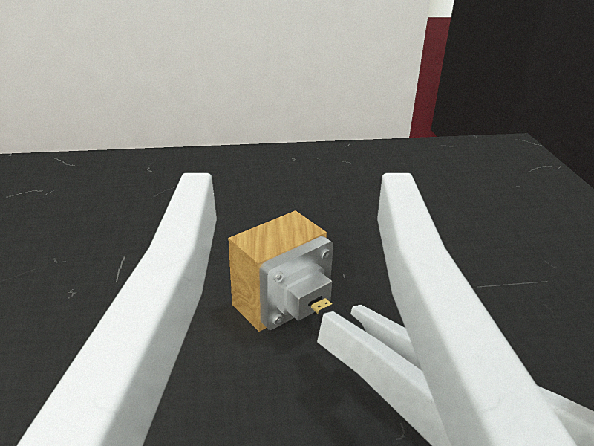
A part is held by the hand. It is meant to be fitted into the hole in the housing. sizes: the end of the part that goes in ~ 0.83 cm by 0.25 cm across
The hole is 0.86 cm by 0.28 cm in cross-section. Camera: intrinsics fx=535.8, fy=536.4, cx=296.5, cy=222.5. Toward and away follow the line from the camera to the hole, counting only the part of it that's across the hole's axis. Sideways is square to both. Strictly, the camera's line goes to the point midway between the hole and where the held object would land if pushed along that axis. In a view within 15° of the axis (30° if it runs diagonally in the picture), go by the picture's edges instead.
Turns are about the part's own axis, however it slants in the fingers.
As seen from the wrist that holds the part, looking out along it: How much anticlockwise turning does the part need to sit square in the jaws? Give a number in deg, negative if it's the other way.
-20.9
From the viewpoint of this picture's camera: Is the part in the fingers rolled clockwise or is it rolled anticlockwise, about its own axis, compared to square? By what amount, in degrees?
20.9 degrees anticlockwise
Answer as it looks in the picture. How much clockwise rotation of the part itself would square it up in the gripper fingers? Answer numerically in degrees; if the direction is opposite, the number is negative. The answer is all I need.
20.9
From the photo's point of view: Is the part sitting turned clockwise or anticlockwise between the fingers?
Anticlockwise
